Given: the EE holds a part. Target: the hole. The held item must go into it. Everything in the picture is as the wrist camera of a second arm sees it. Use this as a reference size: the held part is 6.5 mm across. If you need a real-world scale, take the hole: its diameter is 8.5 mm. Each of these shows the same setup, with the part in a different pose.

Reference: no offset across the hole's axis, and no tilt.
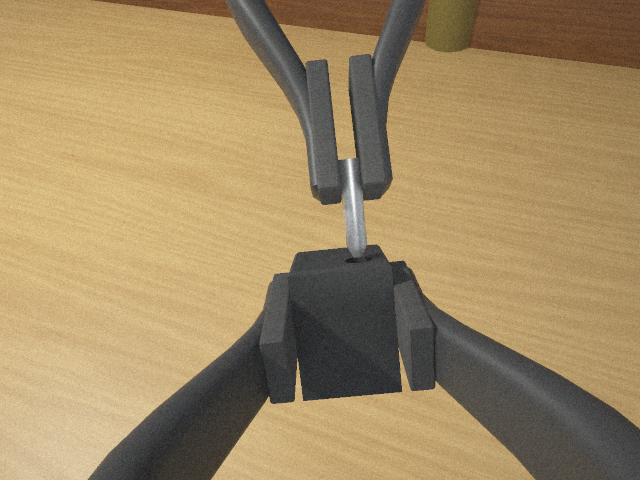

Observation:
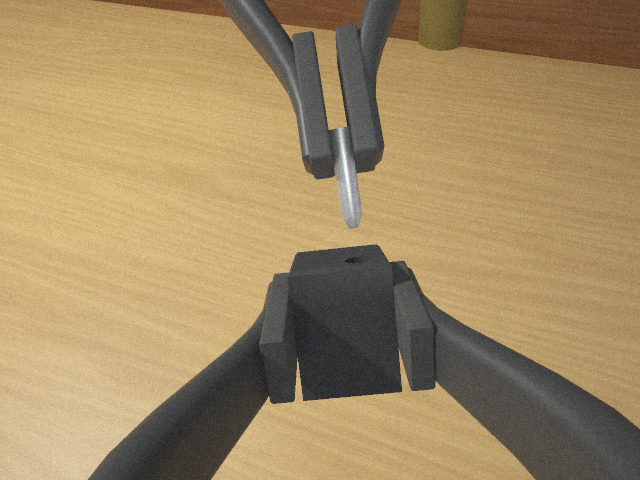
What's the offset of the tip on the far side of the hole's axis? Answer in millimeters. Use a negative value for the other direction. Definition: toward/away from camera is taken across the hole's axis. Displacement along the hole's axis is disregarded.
0.3
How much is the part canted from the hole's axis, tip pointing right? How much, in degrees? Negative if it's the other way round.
3
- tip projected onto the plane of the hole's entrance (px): (356, 259)
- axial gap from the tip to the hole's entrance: 10.2 mm

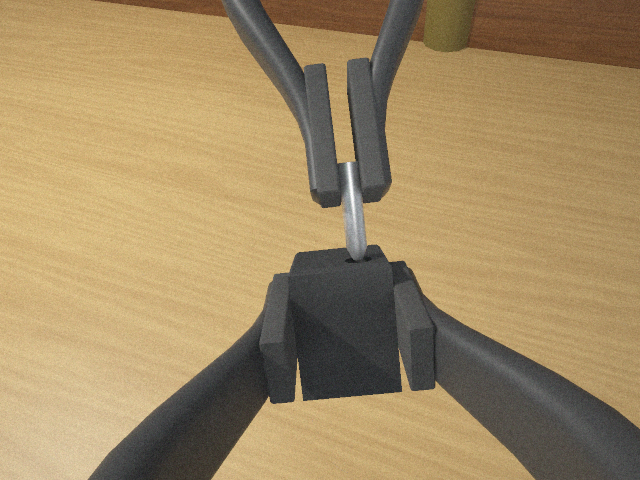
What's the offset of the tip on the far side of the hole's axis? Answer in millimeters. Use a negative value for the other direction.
0.3
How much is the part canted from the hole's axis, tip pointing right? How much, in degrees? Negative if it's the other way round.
1
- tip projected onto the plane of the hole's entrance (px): (358, 259)
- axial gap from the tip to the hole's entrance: 0.2 mm

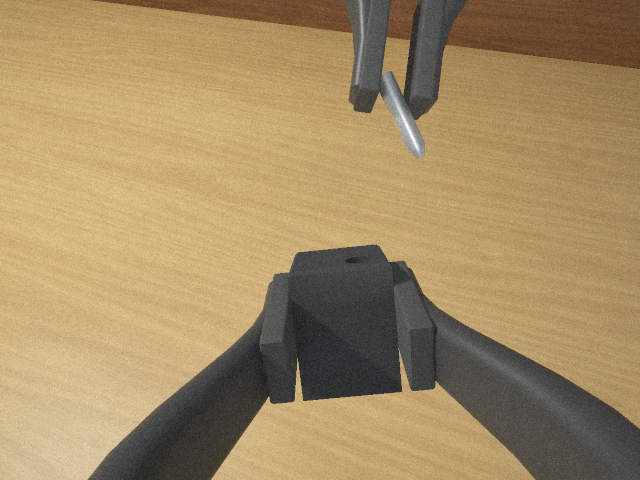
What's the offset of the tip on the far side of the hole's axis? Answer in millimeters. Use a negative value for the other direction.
22.1
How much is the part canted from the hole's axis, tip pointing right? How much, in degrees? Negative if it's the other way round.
20
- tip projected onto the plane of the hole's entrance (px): (426, 240)
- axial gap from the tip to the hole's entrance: 28.9 mm

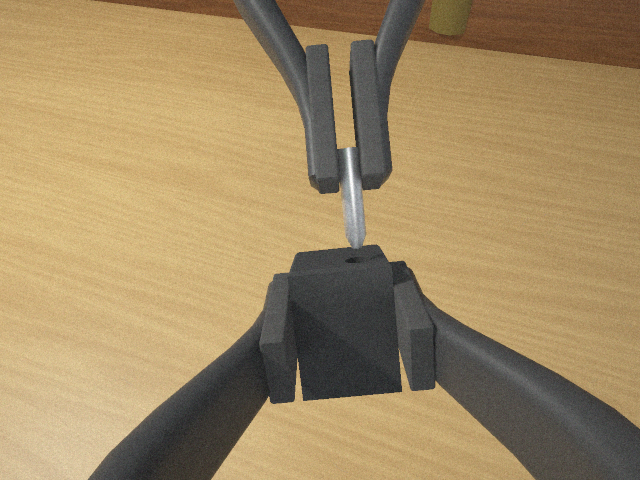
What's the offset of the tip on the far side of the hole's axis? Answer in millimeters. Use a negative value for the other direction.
-1.6
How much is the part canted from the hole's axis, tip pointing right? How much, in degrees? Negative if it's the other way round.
0
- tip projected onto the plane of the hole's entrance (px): (358, 260)
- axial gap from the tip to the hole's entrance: 4.2 mm

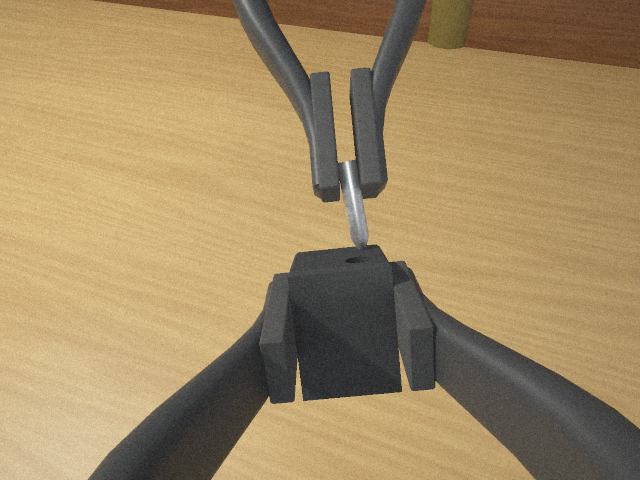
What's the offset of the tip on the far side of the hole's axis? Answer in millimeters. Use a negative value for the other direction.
15.3
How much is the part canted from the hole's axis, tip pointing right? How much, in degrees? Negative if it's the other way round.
5
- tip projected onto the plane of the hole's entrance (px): (362, 249)
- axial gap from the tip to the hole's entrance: 0.5 mm
